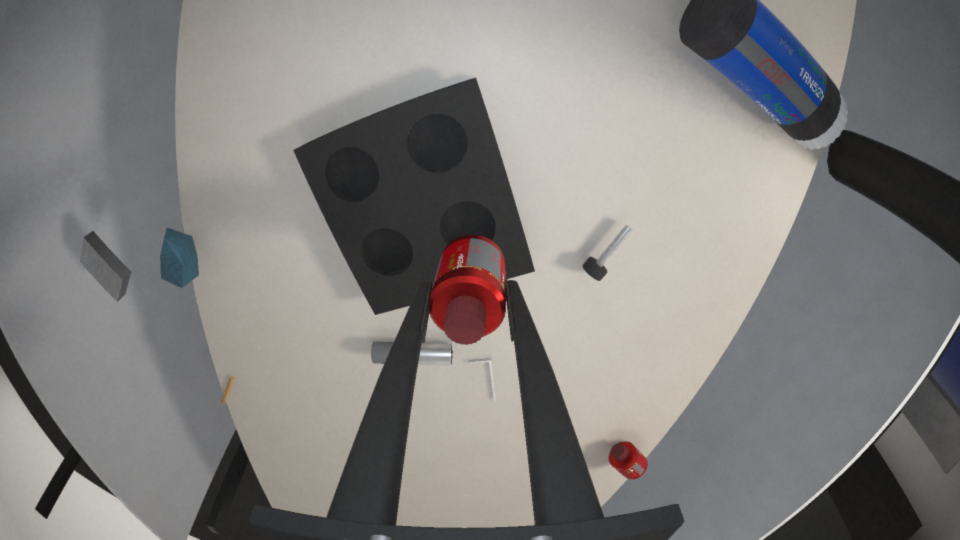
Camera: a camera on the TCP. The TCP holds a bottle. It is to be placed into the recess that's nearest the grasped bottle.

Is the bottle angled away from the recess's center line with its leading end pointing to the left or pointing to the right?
right
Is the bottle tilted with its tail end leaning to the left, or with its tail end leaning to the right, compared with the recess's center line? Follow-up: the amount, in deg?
left, 3°
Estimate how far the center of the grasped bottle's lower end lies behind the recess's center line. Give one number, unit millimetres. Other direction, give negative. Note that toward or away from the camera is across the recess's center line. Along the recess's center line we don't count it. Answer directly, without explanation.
1.7
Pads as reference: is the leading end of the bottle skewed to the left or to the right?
right
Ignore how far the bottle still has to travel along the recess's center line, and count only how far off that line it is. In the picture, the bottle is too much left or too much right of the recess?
Too much right
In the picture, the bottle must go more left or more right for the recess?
More left
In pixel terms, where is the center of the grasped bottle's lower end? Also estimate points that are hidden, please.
[472, 262]
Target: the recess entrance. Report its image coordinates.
[467, 227]
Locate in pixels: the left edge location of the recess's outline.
[439, 227]
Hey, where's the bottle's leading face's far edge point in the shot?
[472, 286]
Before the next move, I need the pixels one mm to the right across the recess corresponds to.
1.6
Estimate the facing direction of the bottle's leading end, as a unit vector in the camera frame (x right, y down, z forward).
[0.04, -0.49, 0.87]
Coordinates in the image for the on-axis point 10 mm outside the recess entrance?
[467, 234]
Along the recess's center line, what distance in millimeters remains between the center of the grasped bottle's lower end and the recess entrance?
42.1 mm
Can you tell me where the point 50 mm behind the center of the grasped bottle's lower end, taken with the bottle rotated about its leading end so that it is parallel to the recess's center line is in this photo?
[472, 318]
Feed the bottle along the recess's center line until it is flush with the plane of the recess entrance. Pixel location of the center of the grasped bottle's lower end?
[473, 230]
